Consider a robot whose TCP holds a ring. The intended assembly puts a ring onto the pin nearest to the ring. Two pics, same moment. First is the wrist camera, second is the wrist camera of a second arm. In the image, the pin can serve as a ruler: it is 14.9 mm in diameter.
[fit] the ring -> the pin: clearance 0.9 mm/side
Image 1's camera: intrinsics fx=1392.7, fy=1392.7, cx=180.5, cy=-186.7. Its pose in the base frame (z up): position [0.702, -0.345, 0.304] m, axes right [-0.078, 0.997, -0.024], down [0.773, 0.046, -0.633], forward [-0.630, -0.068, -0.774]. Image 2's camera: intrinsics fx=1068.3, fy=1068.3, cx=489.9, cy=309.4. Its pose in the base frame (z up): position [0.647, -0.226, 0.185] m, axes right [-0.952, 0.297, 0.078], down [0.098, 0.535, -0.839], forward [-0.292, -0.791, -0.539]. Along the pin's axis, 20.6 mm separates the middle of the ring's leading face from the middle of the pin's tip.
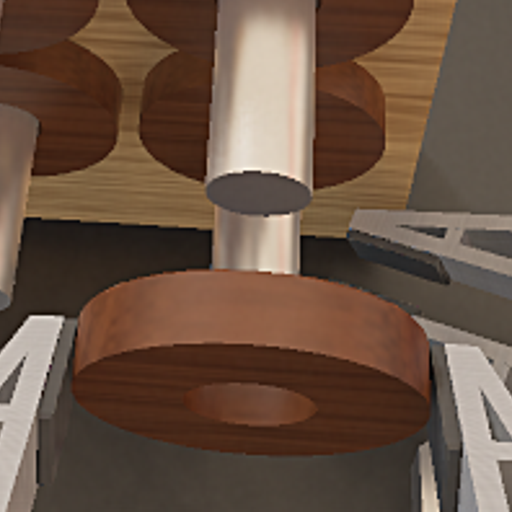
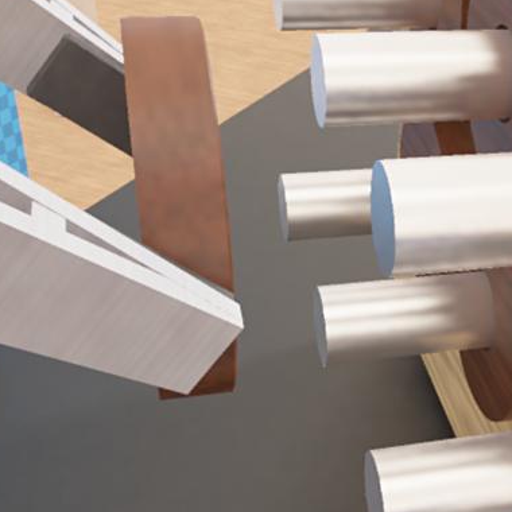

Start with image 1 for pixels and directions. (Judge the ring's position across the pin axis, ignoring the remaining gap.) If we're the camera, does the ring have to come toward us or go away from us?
away from us

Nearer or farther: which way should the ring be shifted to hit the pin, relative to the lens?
Farther

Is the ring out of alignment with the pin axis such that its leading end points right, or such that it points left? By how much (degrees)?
0°

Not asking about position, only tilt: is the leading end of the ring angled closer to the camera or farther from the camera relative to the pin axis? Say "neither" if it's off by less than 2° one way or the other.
neither

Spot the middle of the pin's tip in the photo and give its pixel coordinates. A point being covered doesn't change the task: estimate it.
[258, 194]

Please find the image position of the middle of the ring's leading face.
[252, 335]

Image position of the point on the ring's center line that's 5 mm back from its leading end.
[250, 375]

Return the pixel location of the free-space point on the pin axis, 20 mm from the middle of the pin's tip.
[251, 339]

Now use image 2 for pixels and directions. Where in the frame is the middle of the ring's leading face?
[215, 207]

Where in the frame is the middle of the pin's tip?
[382, 219]

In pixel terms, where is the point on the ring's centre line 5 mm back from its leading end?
[172, 210]

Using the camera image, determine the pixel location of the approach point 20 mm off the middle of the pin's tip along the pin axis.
[221, 231]

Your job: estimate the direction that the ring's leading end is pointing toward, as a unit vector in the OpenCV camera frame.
[0.95, -0.10, 0.29]

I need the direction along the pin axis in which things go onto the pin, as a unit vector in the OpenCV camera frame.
[0.95, -0.10, 0.29]

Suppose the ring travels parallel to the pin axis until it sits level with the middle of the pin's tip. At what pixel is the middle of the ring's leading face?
[382, 196]

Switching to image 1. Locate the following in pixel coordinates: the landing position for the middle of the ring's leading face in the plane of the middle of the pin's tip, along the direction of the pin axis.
[259, 184]
